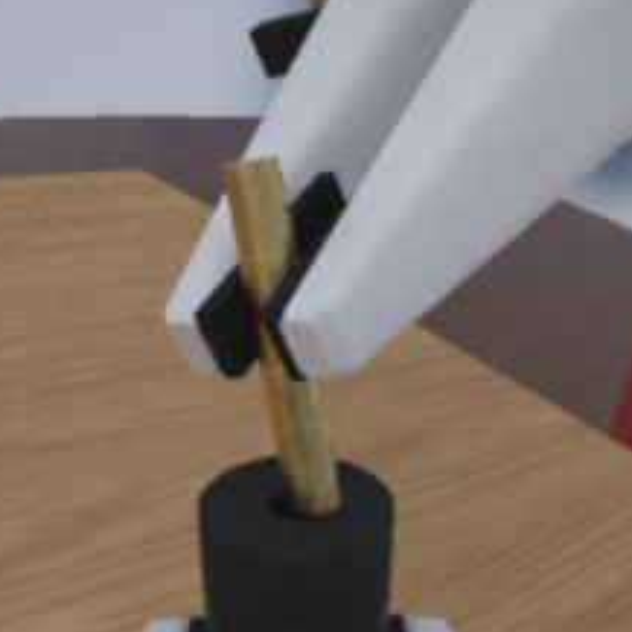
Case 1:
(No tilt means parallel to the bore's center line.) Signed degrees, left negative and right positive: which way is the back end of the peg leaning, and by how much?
-10.1°
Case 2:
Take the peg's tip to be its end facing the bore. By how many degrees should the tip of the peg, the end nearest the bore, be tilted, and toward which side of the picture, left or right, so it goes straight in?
10.1° to the left
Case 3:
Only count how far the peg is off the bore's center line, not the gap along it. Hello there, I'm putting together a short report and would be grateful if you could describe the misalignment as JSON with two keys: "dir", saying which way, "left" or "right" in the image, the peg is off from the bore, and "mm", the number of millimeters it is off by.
{"dir": "right", "mm": 1.8}
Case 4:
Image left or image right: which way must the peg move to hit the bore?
Image left
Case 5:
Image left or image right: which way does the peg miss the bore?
Image right
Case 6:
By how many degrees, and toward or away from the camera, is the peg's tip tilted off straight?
7.7 degrees, toward the camera.
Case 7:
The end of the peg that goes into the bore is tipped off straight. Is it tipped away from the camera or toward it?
toward
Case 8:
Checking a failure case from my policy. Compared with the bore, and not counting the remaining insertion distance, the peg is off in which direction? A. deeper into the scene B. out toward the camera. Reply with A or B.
B
